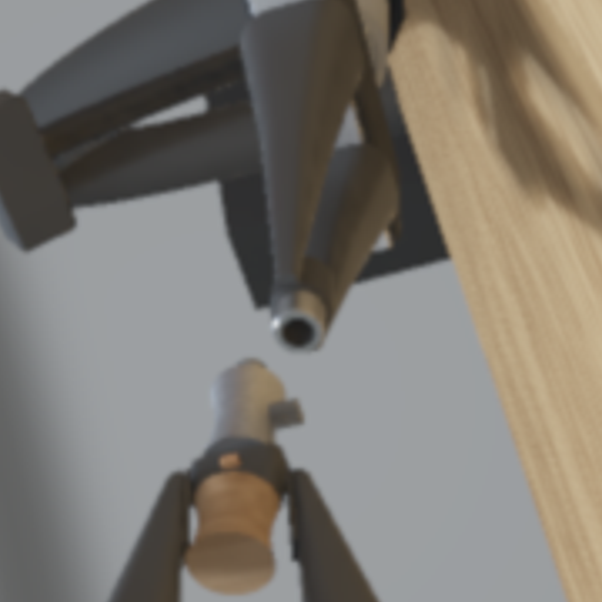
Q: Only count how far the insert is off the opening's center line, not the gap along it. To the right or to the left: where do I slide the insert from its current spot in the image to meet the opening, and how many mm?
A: To the right, 8.6 mm

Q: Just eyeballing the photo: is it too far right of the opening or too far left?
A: It's too far left.

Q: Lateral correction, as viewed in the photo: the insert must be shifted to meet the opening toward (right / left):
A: Right

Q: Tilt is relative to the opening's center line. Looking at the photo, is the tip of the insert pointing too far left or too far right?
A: It's pointing too far left.

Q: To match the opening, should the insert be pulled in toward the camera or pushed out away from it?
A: Pushed out
